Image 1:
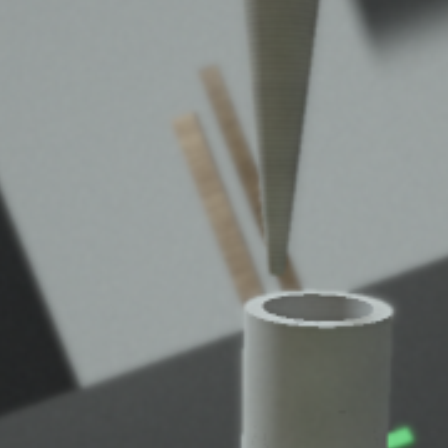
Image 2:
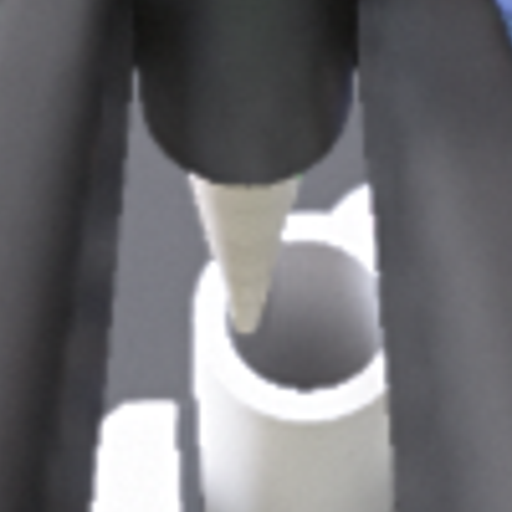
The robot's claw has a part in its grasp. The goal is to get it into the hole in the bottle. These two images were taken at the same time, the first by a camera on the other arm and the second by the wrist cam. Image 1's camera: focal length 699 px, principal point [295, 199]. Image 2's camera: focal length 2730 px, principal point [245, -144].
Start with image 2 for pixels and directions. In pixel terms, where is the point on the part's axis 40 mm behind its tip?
[245, 59]
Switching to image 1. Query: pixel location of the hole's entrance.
[318, 306]
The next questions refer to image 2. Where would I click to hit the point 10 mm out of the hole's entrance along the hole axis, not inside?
[308, 259]
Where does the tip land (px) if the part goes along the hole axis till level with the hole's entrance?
[245, 341]
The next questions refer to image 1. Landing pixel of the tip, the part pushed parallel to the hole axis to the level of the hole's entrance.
[275, 309]
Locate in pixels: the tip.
[276, 274]
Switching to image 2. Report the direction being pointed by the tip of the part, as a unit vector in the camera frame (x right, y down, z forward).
[0.00, 0.54, 0.84]
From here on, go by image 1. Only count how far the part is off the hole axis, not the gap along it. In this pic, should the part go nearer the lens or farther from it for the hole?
Farther
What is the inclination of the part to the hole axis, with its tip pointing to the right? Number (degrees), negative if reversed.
0
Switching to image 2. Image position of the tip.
[245, 320]
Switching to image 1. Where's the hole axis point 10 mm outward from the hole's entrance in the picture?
[320, 217]
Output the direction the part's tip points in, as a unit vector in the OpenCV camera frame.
[-0.02, 1.00, 0.08]
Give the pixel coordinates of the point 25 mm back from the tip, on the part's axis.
[280, 39]
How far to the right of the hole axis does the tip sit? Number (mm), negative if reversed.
-5
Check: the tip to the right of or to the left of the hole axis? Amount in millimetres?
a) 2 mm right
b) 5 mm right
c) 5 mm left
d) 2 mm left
c
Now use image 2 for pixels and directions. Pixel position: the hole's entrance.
[305, 314]
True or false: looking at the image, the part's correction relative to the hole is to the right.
True
